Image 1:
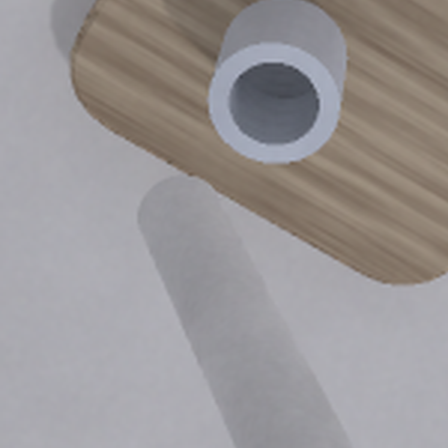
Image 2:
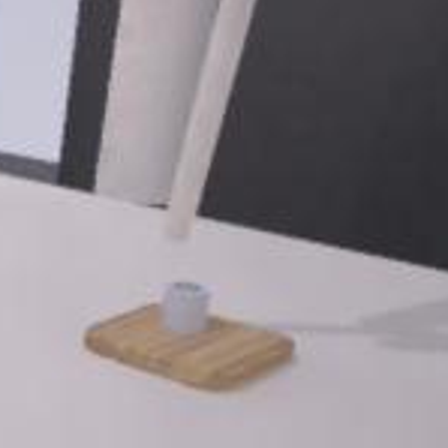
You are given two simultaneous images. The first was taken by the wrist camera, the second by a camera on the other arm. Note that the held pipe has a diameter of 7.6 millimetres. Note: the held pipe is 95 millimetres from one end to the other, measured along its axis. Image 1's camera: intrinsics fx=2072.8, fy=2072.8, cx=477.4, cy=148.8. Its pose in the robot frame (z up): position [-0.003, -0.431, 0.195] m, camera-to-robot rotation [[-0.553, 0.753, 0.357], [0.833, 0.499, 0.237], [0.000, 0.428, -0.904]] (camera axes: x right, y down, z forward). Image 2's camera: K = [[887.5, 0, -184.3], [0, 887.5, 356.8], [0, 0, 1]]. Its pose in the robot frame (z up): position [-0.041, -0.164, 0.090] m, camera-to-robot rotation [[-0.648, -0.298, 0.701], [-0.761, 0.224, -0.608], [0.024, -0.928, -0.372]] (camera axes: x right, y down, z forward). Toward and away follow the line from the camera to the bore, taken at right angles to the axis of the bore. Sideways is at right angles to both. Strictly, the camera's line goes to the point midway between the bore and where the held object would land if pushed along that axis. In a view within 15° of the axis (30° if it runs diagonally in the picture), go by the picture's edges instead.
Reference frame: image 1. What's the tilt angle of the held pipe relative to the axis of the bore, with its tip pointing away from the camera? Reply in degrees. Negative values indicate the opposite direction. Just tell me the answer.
7

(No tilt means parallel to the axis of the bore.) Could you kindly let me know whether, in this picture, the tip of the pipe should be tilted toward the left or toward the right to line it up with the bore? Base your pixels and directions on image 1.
The tip should be tilted toward the right.

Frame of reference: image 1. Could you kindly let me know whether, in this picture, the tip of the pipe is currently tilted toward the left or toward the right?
The tip is tilted toward the left.

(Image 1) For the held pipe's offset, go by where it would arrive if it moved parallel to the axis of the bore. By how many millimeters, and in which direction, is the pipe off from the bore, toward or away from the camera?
6.9 mm away from the camera

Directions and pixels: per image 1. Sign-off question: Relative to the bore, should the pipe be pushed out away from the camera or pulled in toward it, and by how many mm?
In toward the camera, 6.9 mm

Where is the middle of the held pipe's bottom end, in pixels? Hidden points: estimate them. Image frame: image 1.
(179, 214)

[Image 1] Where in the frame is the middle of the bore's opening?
(274, 104)

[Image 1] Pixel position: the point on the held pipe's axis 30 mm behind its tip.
(256, 371)

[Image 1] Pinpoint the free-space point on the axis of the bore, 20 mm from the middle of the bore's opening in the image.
(253, 200)

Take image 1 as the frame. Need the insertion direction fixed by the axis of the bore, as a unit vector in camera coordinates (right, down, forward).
[0.00, -0.43, 0.90]

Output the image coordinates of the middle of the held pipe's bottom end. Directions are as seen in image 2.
(174, 235)

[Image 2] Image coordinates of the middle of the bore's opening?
(188, 286)

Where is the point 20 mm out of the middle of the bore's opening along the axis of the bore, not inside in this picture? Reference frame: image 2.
(201, 217)

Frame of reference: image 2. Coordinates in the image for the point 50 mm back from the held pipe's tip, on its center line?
(220, 66)

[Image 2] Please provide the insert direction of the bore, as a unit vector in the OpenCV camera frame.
[-0.02, 0.93, 0.37]

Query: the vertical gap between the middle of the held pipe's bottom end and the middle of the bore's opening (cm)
1.27 cm

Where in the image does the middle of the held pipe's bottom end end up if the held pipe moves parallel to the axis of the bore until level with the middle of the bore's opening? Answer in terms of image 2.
(167, 277)

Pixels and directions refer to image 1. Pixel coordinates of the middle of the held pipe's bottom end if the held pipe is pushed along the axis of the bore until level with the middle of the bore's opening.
(197, 153)
